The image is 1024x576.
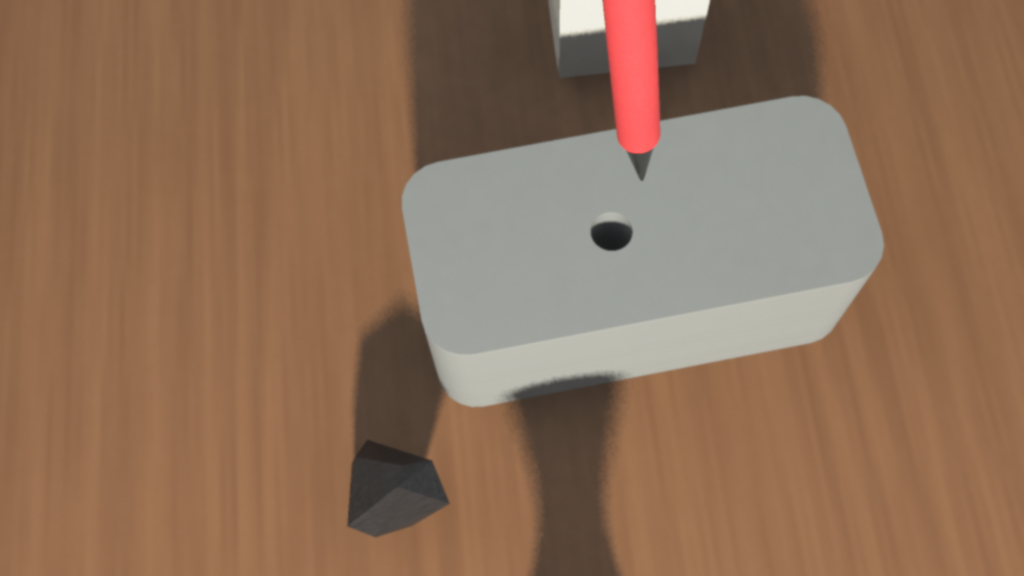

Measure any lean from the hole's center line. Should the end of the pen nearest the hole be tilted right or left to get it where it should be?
left
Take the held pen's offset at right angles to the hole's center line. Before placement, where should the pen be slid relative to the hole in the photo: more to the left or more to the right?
It should be slid more to the left.
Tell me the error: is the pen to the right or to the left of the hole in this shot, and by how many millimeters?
To the right, 4.1 millimeters
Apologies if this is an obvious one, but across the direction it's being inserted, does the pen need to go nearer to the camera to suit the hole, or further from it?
nearer
